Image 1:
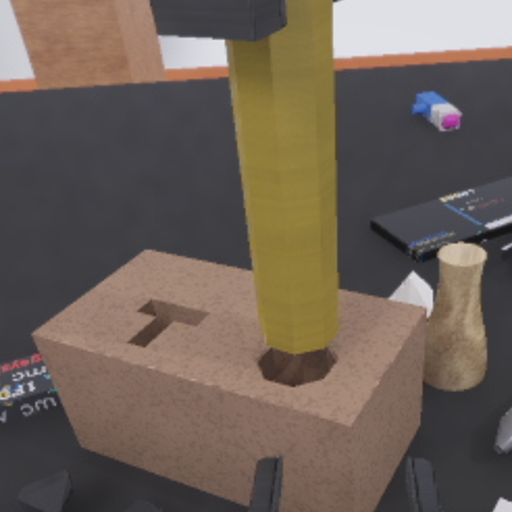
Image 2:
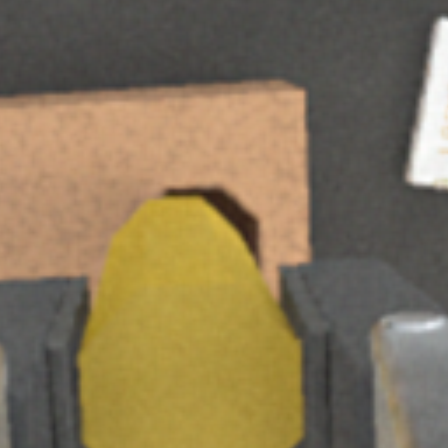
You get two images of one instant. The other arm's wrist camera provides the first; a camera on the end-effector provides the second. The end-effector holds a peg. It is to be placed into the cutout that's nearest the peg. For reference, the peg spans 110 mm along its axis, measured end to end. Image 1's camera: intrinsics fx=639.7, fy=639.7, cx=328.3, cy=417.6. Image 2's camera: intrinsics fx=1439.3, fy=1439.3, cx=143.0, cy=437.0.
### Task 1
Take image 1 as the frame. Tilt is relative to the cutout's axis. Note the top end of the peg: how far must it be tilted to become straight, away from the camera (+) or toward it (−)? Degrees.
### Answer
2°
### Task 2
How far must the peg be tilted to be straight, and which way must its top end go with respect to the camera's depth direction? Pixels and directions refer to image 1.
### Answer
2 degrees, top end away from the camera
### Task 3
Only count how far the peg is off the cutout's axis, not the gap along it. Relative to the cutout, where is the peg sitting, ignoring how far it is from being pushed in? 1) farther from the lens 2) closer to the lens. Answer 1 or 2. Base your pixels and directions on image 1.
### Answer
1
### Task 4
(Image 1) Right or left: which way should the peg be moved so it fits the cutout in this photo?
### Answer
left
